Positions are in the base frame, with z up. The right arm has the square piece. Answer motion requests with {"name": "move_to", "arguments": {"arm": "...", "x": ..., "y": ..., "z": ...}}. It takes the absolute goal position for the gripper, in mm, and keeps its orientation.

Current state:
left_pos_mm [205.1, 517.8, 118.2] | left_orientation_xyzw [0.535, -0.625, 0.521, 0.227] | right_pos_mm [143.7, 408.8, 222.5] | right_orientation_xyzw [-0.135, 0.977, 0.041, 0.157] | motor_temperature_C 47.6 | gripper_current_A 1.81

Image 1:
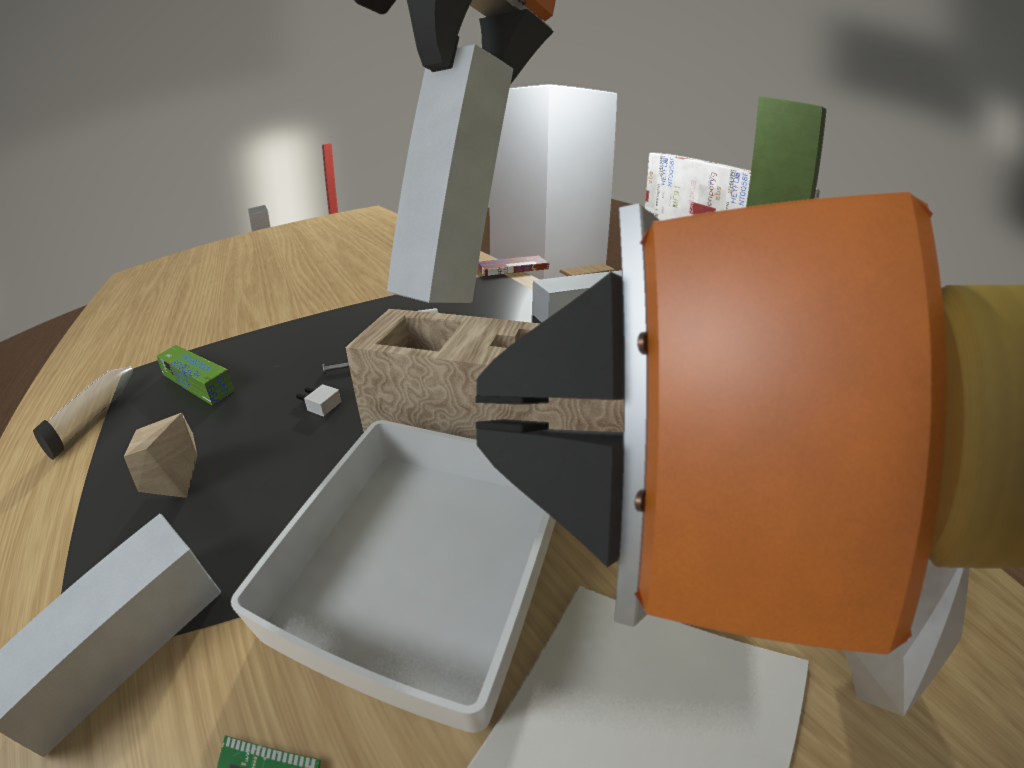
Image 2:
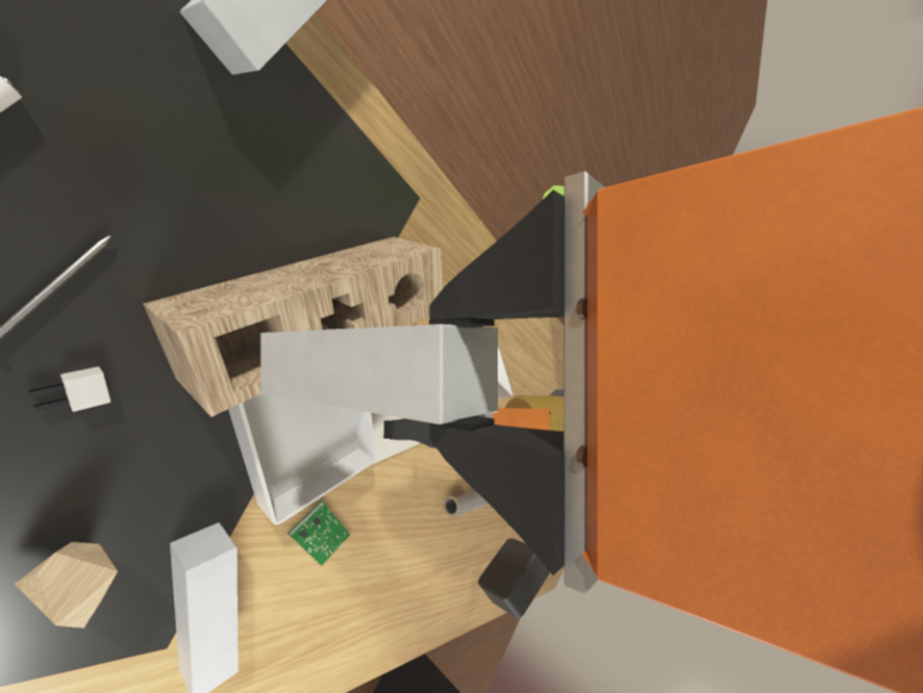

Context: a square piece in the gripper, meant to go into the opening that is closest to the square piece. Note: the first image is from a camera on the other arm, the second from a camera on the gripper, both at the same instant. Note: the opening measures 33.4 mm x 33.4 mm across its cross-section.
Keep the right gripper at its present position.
{"name": "move_to", "arguments": {"arm": "right", "x": 143.7, "y": 408.8, "z": 222.5}}
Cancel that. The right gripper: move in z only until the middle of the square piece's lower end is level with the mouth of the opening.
{"name": "move_to", "arguments": {"arm": "right", "x": 143.7, "y": 408.8, "z": 202.4}}
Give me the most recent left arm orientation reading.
[0.535, -0.625, 0.521, 0.227]
